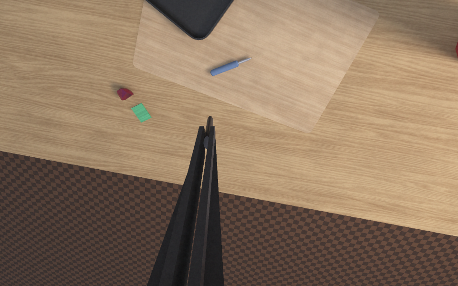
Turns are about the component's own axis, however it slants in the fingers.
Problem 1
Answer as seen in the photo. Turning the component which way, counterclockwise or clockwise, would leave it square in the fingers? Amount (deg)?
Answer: 3° counterclockwise
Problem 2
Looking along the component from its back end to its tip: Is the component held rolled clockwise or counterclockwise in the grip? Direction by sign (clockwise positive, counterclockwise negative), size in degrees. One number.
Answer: +3
